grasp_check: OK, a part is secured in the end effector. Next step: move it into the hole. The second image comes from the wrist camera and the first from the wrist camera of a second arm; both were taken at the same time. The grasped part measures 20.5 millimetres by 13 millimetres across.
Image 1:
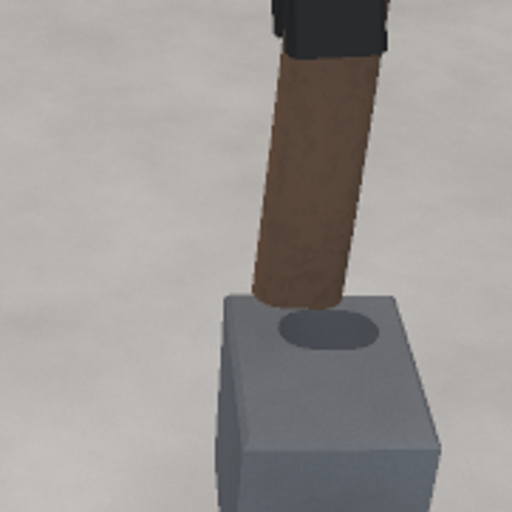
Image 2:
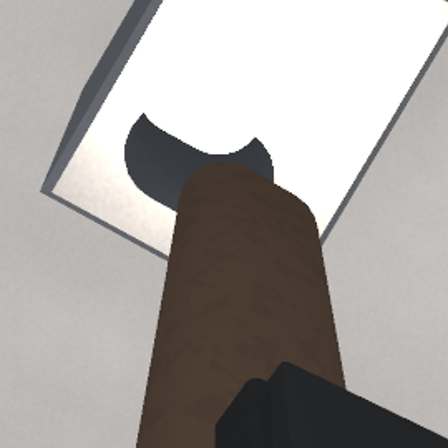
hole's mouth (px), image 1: x=328, y=329
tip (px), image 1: x=297, y=292
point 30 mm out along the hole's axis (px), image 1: x=341, y=214
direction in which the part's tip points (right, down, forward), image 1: [-0.06, 0.85, 0.52]
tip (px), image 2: x=248, y=221
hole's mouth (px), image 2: x=199, y=165
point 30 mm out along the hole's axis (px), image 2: x=197, y=263
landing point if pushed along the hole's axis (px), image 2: x=245, y=192
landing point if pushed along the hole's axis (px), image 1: x=293, y=328
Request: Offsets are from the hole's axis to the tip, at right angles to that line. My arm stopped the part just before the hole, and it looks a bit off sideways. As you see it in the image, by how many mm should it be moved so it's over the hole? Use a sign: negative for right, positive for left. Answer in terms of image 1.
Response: -8 mm
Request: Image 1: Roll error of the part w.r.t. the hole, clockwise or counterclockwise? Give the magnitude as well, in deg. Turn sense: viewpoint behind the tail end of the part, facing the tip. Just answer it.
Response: 0°
